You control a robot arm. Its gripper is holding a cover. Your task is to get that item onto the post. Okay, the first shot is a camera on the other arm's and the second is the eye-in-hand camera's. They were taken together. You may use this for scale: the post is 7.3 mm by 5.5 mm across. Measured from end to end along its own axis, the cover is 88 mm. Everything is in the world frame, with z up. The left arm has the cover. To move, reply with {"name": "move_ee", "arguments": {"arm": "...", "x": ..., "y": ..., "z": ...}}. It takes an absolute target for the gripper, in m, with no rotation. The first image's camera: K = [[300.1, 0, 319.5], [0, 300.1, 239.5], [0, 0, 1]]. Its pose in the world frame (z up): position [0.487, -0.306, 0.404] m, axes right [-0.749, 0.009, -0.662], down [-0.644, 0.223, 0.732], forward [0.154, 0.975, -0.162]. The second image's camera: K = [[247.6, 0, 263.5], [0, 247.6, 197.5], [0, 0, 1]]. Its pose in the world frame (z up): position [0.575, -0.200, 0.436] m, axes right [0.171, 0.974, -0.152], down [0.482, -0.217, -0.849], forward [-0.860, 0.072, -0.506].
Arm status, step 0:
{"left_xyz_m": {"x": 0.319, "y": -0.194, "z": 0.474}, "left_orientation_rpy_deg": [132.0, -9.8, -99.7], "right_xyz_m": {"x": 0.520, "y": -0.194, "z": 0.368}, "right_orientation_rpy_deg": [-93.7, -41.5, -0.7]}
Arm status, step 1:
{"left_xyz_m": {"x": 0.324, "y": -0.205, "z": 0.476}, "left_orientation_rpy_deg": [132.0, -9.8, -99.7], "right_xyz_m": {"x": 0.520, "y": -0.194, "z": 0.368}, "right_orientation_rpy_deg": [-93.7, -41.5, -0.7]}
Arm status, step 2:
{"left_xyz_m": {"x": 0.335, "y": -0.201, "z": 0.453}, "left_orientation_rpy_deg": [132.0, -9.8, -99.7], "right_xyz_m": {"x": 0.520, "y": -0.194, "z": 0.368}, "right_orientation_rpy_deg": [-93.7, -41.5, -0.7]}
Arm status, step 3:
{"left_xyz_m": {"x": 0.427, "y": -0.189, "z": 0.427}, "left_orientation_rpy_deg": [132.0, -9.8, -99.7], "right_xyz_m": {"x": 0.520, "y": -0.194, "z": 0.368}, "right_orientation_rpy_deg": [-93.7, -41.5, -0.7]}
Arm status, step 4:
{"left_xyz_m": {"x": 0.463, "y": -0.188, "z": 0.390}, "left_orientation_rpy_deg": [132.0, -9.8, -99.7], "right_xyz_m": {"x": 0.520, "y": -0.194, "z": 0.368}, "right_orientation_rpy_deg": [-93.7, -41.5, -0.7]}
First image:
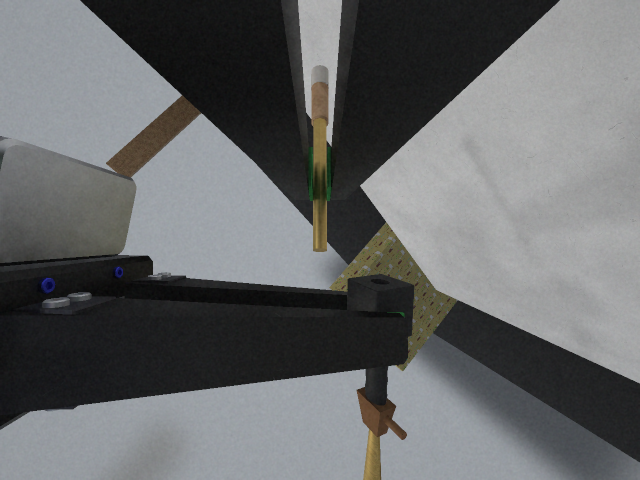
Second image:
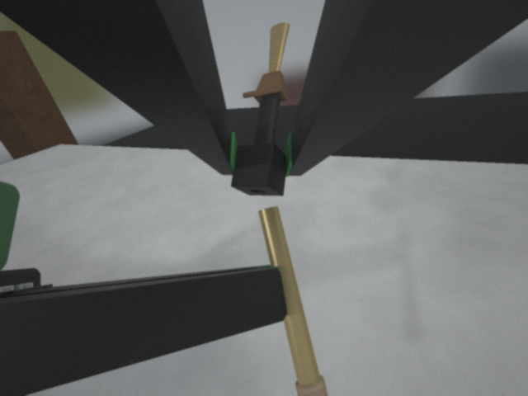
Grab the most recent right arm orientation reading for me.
[-93.7, -41.5, -0.7]
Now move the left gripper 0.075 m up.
{"name": "move_ee", "arguments": {"arm": "left", "x": 0.463, "y": -0.188, "z": 0.465}}
